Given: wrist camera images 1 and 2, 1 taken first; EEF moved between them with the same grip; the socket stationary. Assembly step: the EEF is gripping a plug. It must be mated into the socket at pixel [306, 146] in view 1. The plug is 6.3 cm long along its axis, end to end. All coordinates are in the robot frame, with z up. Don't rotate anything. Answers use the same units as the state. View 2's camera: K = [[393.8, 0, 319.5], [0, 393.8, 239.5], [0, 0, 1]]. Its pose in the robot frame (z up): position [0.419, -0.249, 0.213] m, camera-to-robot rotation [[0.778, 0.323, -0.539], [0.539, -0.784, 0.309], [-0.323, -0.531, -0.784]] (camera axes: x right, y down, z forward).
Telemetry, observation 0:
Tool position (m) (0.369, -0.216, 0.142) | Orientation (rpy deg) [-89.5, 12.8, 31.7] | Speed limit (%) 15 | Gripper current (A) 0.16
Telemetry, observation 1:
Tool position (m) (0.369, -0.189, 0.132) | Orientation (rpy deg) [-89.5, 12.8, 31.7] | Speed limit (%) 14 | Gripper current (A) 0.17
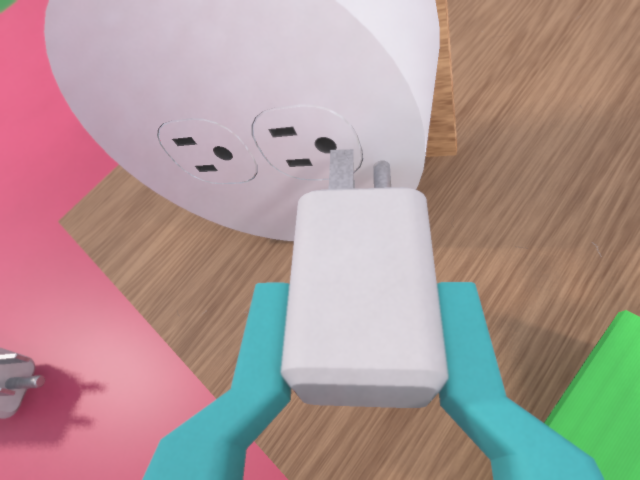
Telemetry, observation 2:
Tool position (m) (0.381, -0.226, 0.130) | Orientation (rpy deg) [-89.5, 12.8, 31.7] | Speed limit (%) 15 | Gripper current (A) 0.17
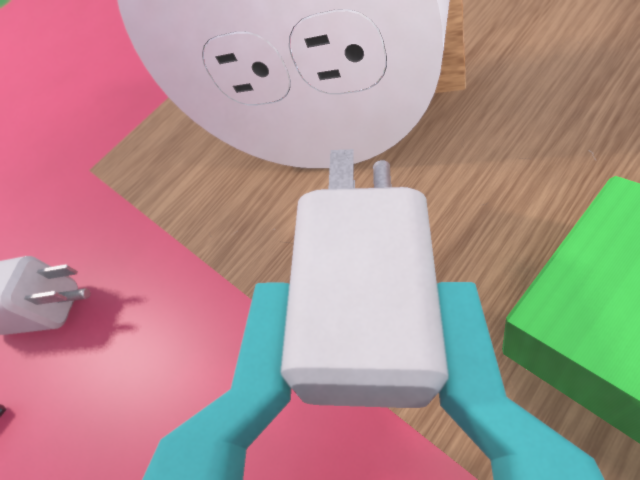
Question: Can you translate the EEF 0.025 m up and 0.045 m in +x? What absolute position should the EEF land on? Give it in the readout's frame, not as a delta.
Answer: (0.426, -0.226, 0.155)

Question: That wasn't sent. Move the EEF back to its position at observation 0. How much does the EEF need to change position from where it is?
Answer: (-0.012, 0.010, 0.012)
